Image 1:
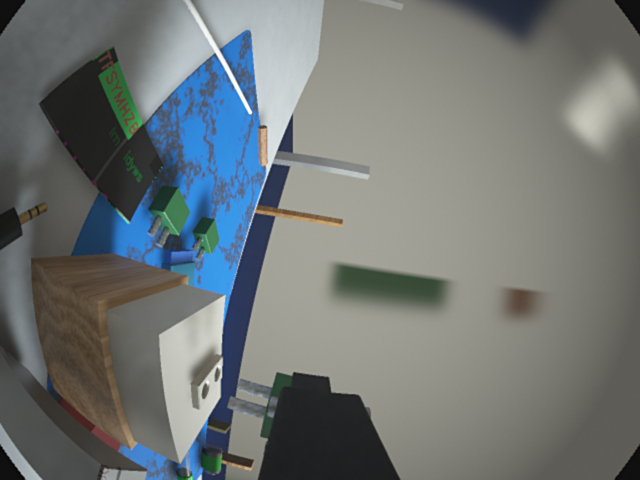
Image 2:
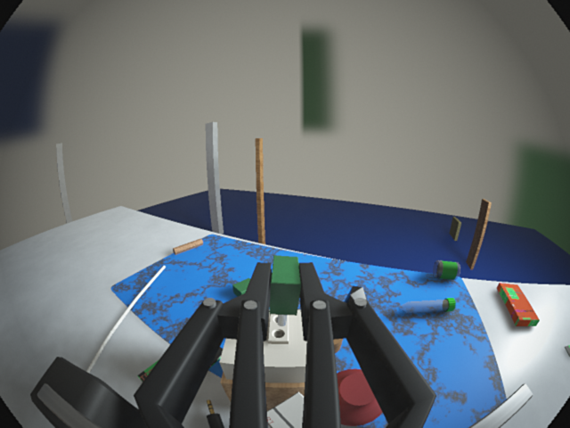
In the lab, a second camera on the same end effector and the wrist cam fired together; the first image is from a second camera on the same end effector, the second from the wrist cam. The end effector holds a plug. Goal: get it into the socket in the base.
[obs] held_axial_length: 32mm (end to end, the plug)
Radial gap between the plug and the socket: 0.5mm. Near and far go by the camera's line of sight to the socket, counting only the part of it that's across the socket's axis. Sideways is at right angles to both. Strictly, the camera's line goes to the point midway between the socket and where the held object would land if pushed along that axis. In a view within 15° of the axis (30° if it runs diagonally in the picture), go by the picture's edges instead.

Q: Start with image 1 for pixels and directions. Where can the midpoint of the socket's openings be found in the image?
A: (211, 381)

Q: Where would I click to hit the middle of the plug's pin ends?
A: (234, 392)

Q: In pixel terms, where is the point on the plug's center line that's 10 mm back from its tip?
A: (261, 400)

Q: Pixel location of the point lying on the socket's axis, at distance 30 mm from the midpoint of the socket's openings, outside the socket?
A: (292, 400)

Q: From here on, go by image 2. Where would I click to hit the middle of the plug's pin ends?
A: (281, 315)

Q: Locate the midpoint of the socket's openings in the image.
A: (278, 326)

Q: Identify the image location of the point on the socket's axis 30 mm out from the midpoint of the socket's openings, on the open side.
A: (277, 286)

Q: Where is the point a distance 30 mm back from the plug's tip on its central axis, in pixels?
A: (285, 271)

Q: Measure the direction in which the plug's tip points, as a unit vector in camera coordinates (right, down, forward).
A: [-0.07, 0.95, 0.29]

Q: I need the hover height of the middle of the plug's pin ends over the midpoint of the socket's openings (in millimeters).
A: 9 mm

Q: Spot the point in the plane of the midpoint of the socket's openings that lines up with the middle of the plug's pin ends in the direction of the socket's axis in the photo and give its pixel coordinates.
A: (282, 326)

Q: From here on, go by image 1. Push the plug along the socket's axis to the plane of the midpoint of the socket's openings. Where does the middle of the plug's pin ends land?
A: (211, 385)

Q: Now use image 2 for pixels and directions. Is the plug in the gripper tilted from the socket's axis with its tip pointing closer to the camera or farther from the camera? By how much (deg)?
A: 0 deg

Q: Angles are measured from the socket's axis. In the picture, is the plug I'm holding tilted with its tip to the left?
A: Yes

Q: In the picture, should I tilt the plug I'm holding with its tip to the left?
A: No

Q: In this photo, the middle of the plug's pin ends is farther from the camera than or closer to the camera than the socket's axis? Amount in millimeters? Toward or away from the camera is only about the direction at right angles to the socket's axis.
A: 0 mm

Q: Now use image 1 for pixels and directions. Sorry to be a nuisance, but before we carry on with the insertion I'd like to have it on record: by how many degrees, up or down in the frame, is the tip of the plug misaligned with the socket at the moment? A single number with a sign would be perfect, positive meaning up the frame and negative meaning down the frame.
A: +3°
